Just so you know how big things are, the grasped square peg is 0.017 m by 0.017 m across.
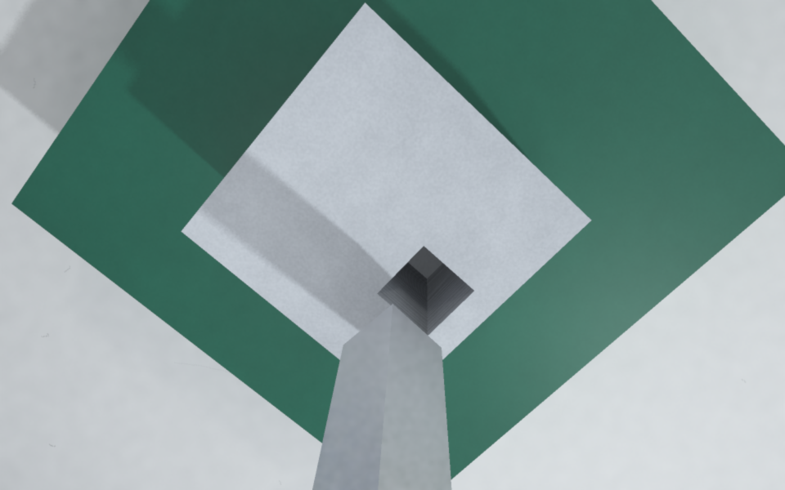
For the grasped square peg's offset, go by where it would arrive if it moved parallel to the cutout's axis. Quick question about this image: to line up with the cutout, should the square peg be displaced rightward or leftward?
It should be displaced rightward.
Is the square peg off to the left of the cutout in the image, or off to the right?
It's off to the left.
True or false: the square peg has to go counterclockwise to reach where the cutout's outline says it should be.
True.
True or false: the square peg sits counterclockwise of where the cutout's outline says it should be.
False.
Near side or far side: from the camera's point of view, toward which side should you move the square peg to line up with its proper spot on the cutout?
Near side
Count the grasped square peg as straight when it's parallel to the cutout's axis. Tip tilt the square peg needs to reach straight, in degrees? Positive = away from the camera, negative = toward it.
+7°
